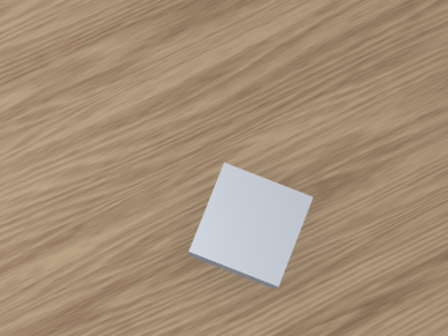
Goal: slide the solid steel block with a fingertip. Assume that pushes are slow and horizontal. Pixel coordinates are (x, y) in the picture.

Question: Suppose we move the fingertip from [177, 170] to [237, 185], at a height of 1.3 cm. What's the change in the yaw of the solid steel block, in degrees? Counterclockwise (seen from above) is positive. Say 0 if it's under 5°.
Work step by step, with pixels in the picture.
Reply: In the picture, it goes mostly right.
The center of mass is at [249, 227].
The push's line passes above the center of mass.
Pushing right, above the center of mass, turns it clockwise.
Answer: -18
